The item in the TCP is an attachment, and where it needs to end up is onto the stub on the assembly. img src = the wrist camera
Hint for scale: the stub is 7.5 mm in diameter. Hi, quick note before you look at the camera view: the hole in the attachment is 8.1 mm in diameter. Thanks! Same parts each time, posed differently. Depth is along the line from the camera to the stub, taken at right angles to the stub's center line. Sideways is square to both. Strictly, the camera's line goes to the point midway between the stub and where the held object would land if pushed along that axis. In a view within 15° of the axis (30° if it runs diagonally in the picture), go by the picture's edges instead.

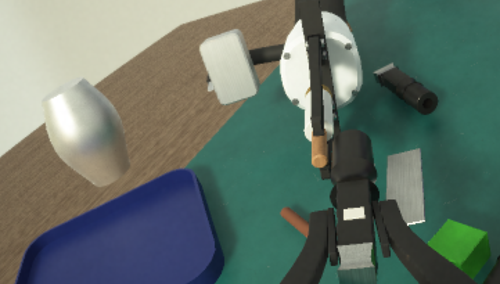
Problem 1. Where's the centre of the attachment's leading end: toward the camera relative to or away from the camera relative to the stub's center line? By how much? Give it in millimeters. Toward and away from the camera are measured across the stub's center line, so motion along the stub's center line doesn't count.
Toward, 8.1 mm
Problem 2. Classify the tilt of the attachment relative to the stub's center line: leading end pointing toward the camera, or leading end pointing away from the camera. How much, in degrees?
Toward, 2°
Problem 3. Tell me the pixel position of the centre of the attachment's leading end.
[352, 145]
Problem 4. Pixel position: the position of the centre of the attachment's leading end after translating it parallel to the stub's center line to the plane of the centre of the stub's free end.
[351, 144]
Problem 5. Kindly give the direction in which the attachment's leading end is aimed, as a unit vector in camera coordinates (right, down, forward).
[0.06, -0.40, 0.92]

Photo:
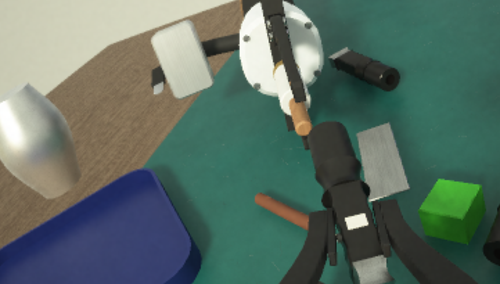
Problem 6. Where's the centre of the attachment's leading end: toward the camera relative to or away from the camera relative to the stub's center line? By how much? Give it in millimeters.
Away, 4.8 mm
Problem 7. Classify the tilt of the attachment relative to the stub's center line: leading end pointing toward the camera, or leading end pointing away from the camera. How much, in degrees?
Toward, 14°
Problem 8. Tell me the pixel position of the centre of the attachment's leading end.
[327, 135]
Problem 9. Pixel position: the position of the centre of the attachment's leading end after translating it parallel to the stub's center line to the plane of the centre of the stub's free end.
[325, 131]
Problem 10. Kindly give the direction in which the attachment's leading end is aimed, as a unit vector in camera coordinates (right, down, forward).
[-0.17, -0.54, 0.83]

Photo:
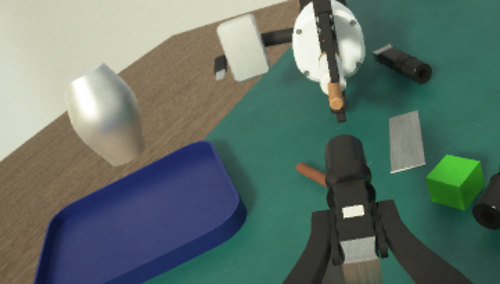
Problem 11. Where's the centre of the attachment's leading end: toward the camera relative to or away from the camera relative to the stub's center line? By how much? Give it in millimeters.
0.0 mm
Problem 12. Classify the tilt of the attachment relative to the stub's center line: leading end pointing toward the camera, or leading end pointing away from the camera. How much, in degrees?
0°
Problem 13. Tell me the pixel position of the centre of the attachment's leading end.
[344, 150]
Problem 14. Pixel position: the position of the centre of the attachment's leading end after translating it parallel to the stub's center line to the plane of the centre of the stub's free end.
[336, 104]
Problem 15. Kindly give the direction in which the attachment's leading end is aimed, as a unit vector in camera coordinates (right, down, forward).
[0.00, -0.33, 0.94]

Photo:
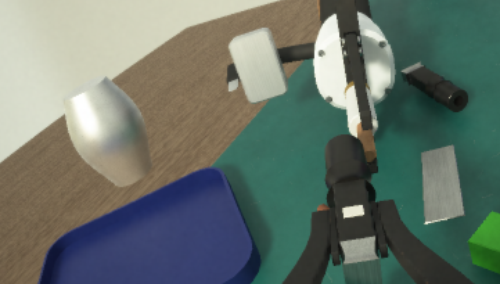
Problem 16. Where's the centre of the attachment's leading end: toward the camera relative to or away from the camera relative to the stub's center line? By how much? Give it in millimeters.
Toward, 6.0 mm
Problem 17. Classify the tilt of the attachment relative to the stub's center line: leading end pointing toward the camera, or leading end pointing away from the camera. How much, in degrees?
Away, 1°
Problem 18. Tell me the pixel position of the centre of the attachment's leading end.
[344, 150]
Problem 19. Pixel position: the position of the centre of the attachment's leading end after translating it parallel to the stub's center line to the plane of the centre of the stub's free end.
[343, 148]
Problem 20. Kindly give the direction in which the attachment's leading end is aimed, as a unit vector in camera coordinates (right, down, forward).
[0.00, -0.33, 0.94]

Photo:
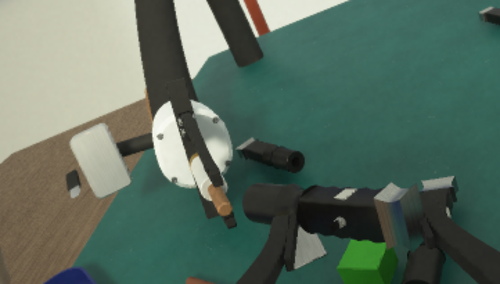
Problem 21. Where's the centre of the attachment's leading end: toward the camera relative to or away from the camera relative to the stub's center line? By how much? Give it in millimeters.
Toward, 7.7 mm
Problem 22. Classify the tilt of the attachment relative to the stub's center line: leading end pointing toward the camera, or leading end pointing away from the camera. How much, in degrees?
Away, 3°
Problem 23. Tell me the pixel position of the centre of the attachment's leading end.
[258, 202]
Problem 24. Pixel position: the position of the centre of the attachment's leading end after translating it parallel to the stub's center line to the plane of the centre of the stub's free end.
[244, 182]
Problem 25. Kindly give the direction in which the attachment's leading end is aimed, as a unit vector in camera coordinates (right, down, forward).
[-0.70, 0.16, 0.69]

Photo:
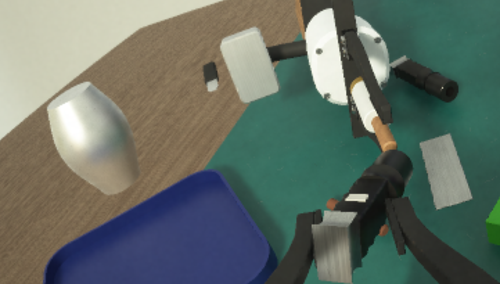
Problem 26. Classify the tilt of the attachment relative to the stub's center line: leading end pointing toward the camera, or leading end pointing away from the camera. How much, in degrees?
Away, 26°
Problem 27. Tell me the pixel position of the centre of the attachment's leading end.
[394, 167]
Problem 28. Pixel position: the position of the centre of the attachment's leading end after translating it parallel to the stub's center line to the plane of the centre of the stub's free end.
[386, 149]
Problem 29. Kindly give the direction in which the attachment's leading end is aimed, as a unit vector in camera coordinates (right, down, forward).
[0.41, -0.11, 0.90]

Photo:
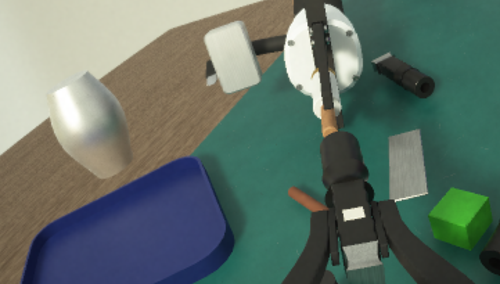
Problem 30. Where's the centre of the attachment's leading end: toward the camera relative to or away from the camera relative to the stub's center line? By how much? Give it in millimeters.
Toward, 3.5 mm
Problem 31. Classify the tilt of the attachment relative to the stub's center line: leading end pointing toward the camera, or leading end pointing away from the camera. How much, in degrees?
Toward, 2°
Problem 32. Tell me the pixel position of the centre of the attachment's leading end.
[339, 147]
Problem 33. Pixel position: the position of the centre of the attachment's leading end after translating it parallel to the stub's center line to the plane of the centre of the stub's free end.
[336, 127]
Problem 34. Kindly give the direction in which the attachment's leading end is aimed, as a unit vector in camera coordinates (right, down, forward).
[-0.04, -0.38, 0.92]

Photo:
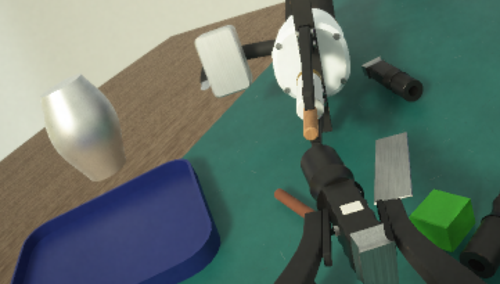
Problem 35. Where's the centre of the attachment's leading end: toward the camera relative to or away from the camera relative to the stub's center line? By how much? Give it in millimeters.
Away, 2.8 mm
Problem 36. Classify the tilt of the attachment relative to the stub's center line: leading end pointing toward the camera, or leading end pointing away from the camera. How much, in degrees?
Away, 6°
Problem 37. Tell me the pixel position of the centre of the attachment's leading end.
[319, 162]
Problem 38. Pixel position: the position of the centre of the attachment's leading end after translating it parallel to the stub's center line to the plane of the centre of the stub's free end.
[318, 139]
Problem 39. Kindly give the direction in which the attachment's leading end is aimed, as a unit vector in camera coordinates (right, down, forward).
[-0.20, -0.22, 0.96]
